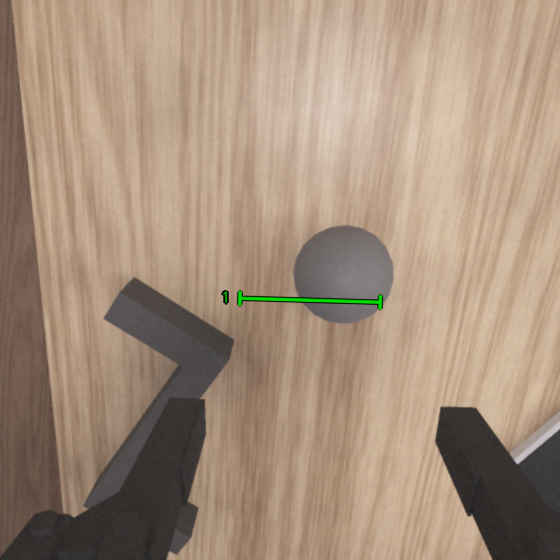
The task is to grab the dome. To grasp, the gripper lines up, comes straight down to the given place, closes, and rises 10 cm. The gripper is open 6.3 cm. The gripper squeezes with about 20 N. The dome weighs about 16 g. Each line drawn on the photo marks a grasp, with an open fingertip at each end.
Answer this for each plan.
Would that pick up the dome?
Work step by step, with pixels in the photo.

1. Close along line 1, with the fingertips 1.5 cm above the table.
Open fingertips: (239, 298) and (380, 302)
Way in: a finger hits the dome at (382, 292).
Answer: No.
